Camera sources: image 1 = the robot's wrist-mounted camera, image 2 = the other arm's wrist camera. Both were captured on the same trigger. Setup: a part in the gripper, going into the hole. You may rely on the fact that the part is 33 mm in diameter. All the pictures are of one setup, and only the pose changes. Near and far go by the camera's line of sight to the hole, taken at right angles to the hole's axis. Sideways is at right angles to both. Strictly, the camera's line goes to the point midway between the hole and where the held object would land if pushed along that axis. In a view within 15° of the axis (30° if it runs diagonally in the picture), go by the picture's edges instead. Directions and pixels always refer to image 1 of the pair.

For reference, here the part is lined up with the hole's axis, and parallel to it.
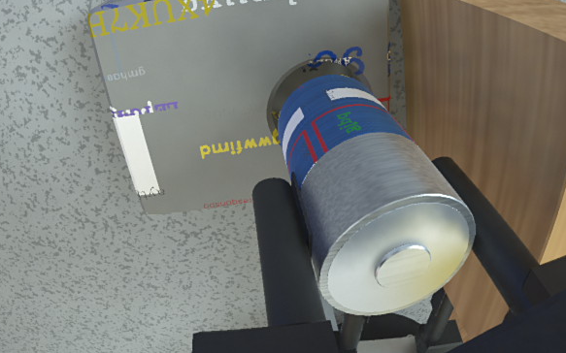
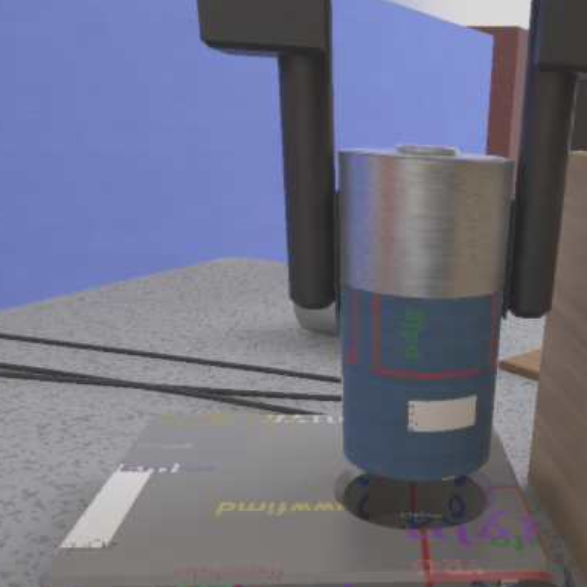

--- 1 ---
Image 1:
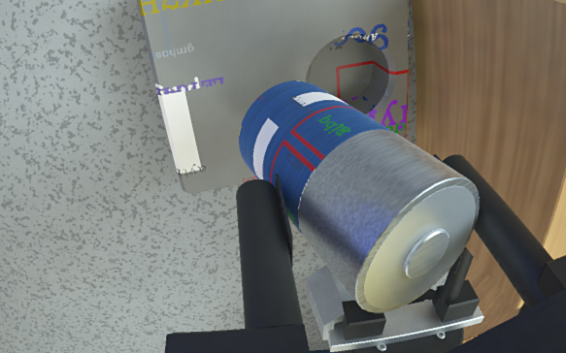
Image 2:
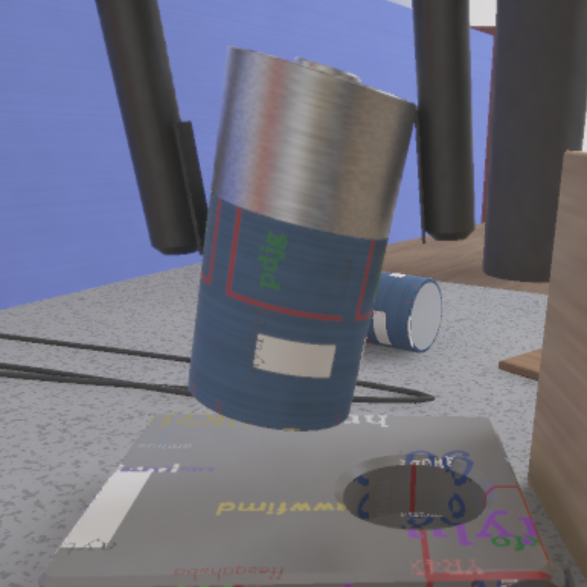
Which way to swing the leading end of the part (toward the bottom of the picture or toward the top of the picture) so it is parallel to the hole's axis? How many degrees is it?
Up, 2 degrees

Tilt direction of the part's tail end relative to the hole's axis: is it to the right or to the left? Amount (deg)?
Right, 12 degrees

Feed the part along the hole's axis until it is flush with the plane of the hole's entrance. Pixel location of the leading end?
(272, 103)

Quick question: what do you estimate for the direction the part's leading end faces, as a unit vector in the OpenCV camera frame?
[-0.34, -0.36, 0.87]

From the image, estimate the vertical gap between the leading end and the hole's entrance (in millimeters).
22.7 mm

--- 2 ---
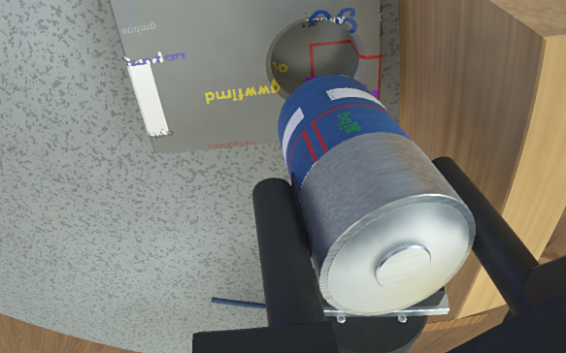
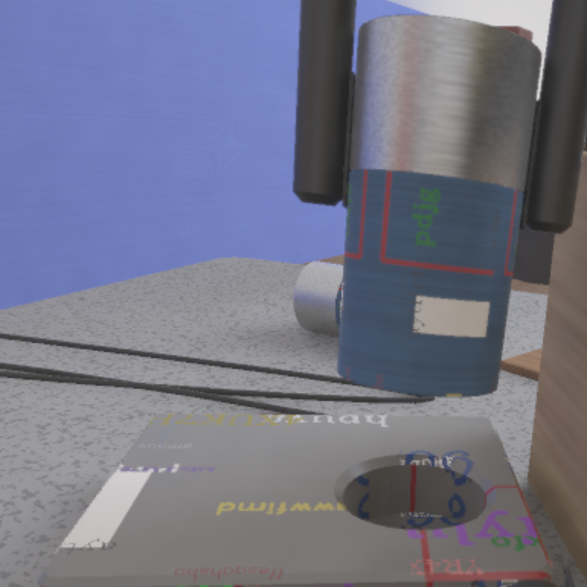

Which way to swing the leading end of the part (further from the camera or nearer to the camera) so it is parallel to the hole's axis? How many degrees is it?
Nearer, 7 degrees

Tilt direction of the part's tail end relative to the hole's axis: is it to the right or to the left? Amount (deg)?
Right, 6 degrees

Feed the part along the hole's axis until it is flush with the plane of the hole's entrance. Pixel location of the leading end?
(315, 79)

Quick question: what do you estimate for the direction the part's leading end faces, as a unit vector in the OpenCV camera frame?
[-0.04, -0.43, 0.90]

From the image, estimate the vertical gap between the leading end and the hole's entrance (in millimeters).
28.6 mm

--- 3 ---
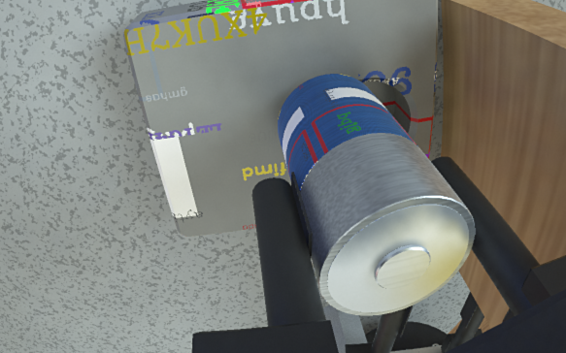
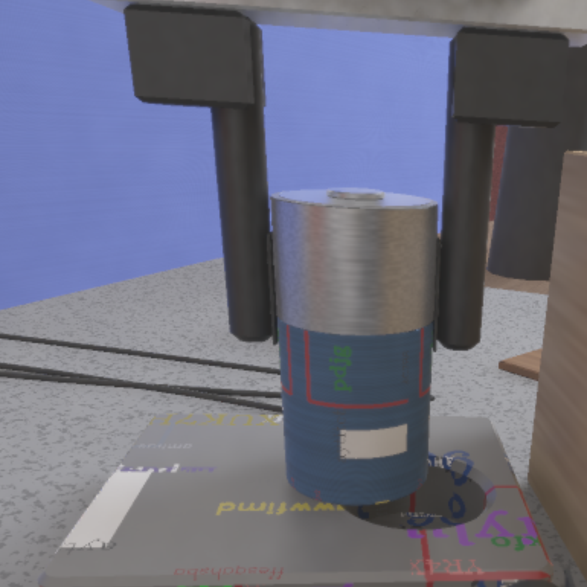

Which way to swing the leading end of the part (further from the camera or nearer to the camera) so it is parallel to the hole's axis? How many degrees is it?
0 degrees

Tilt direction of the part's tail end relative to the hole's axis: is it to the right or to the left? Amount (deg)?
0 degrees

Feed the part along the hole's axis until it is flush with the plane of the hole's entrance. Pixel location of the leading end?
(328, 121)

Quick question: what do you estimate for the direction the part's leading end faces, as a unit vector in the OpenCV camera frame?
[-0.04, -0.44, 0.90]

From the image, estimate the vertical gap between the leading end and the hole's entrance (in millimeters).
1.0 mm

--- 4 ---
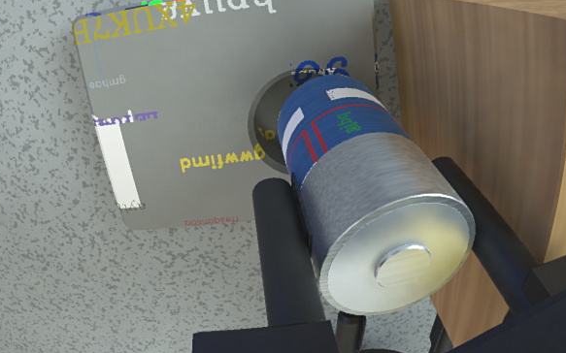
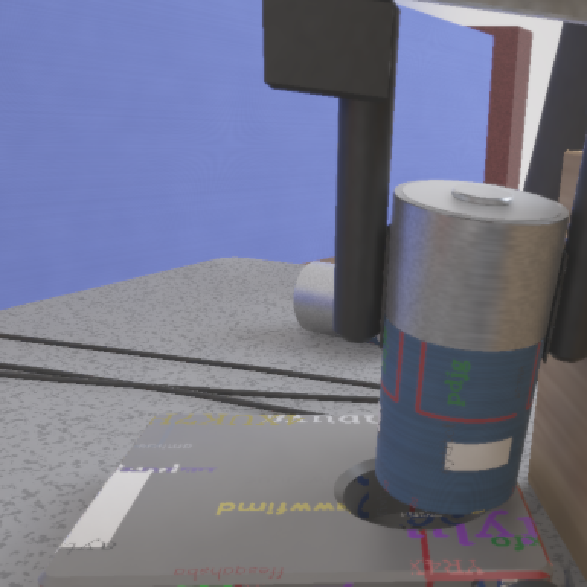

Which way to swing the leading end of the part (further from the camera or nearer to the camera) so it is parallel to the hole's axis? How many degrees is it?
Further, 7 degrees

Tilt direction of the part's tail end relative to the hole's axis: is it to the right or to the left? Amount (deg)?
Right, 1 degree

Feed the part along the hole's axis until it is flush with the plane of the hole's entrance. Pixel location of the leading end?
(326, 119)

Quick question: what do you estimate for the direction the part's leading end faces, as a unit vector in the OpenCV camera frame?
[-0.04, -0.43, 0.90]

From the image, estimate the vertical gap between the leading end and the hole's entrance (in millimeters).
3.4 mm

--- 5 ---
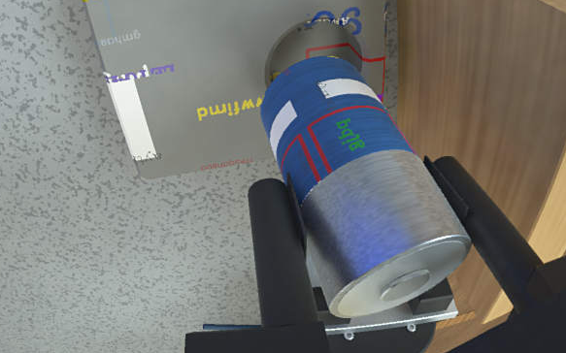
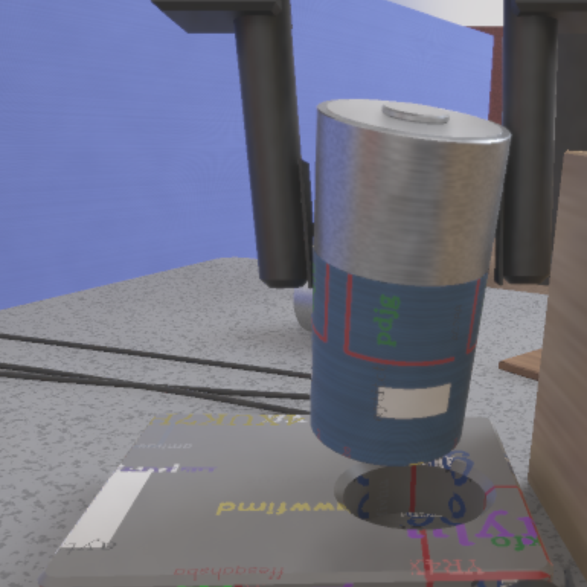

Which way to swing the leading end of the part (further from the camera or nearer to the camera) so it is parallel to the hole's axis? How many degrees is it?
Further, 10 degrees

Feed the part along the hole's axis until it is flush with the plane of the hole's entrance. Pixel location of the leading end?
(299, 77)

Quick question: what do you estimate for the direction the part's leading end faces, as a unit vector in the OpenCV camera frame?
[-0.19, -0.64, 0.75]

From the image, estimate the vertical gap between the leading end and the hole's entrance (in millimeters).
16.6 mm
